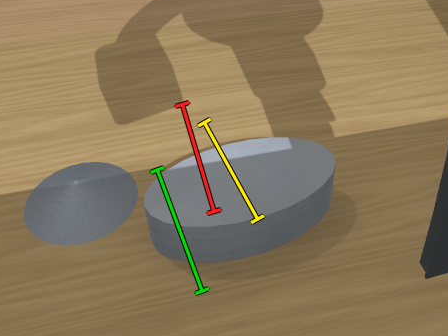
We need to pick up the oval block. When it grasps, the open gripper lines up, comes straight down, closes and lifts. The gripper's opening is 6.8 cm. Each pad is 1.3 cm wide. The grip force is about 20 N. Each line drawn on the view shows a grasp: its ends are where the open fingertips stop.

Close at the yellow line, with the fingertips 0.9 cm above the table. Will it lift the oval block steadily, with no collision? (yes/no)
no
